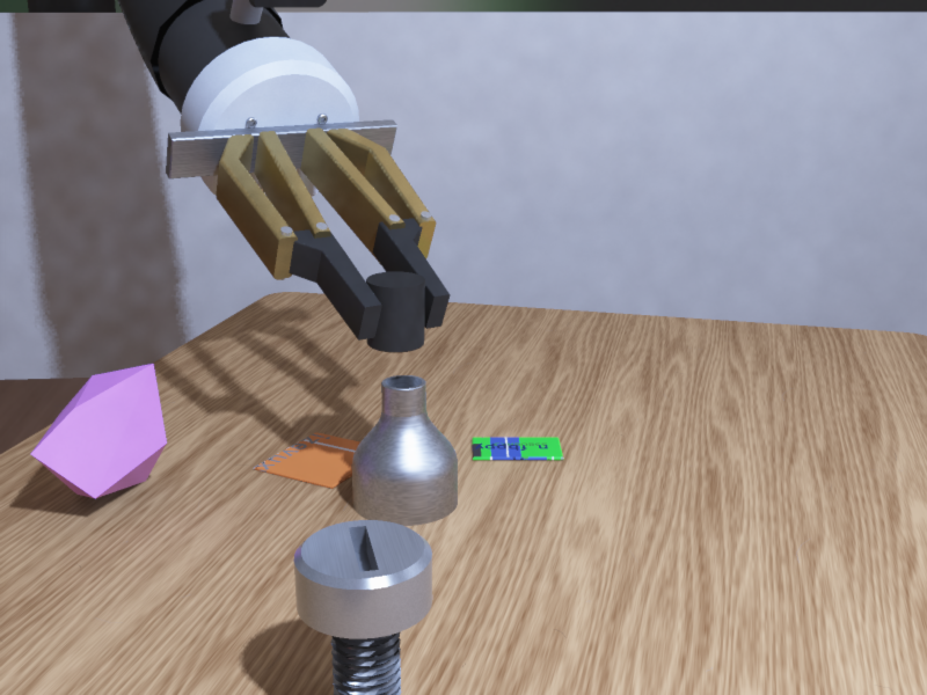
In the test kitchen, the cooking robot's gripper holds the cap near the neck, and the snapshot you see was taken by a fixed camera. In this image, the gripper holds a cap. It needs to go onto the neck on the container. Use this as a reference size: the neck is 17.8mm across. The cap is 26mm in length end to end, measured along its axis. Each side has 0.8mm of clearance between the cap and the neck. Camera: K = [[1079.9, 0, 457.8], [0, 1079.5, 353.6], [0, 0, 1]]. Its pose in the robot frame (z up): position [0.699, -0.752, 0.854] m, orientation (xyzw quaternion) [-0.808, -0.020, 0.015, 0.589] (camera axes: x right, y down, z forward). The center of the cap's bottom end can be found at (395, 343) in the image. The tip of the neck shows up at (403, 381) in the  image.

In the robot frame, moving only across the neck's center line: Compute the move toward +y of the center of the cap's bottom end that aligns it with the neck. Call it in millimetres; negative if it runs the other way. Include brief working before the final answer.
Move to the right ≈ 2.9 mm, along [0.99, 0.11, 0.00]
Move further from the camera ≈ -1.1 mm, along [-0.11, 0.99, 0.00]
y: 2.9 × 0.11 + -1.1 × 0.99 = -0.8 mm
Answer: -0.8
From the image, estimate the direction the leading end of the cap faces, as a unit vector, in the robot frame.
[-0.02, 0.04, -1.00]
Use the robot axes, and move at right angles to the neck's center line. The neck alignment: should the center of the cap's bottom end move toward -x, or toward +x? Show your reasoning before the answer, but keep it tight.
Move to the right ≈ 2.9 mm, along [0.99, 0.11, 0.00]
Move further from the camera ≈ -1.1 mm, along [-0.11, 0.99, 0.00]
x: 2.9 × 0.99 + -1.1 × -0.11 = 3.0 mm
Answer: +x
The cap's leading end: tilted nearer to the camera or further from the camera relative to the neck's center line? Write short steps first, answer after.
If it were straight, the cap would be seen about 73° from end-on
It's seen about 71° from end-on
Its rear end leans 73 - 71 = 2° nearer to the camera, so its leading end points further from the camera
Answer: further
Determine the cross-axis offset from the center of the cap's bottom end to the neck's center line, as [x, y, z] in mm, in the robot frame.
[3.0, -0.8, 0.0]
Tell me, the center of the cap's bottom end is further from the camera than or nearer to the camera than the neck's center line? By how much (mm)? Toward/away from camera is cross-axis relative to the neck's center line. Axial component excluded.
further, 1.1 mm
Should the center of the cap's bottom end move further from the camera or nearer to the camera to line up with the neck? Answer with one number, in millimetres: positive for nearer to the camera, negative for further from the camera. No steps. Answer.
1.1
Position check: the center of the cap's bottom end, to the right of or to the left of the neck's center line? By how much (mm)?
left, 2.9 mm
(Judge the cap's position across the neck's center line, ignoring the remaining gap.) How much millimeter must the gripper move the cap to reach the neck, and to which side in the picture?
2.9 mm to the right
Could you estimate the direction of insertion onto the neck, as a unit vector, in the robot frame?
[0.00, 0.00, -1.00]
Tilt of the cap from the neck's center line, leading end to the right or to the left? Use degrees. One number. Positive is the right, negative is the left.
-1
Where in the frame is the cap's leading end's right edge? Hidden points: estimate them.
(424, 343)
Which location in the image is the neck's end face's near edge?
(403, 389)
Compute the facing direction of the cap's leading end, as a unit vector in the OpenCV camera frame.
[-0.02, 0.94, 0.34]
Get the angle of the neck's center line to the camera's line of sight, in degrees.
71°
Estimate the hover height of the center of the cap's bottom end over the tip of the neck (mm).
15.8 mm
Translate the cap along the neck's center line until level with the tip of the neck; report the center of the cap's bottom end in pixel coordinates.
(396, 381)
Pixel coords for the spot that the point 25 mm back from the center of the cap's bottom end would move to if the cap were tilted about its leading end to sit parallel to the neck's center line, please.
(394, 281)
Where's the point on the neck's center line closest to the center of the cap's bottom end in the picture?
(403, 343)
